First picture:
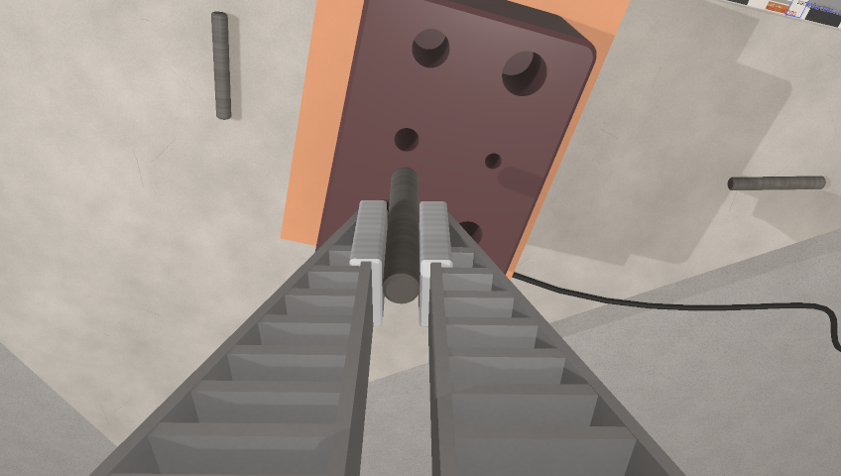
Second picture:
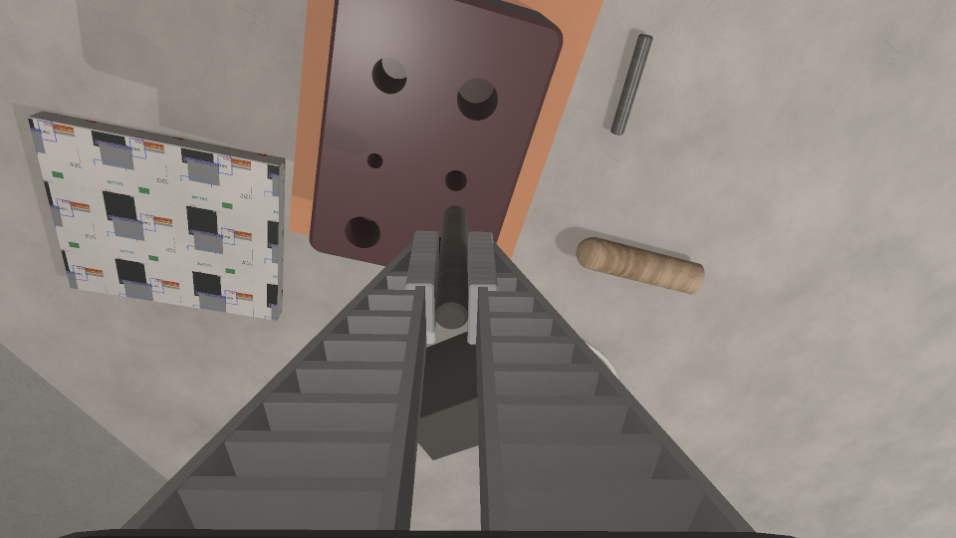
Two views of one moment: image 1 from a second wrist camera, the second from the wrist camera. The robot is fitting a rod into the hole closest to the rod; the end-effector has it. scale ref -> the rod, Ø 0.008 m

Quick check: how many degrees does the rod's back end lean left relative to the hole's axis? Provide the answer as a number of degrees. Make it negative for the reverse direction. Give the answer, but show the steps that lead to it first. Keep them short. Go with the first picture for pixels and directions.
Tip at (404, 178)
50 mm back along its center line: (401, 276)
If it were straight, that would be at (401, 276)
The difference has a component of 0.0 px left
At about 4.55 px/mm, that's 0.0 / 4.55 = 0.0 mm
Its back end leans asin(0.0 / 50) = 0° that way
Final answer: 0
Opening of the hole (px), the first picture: (406, 139)
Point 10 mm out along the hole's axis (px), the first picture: (406, 151)
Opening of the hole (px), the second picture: (455, 180)
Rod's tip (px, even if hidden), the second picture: (455, 215)
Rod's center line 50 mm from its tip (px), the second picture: (451, 305)
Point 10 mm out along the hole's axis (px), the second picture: (455, 191)
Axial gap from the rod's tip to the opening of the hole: 30.3 mm
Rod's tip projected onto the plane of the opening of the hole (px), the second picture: (456, 180)
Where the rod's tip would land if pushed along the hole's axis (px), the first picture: (406, 139)

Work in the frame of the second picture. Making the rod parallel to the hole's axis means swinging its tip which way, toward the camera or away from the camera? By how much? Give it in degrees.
0 deg
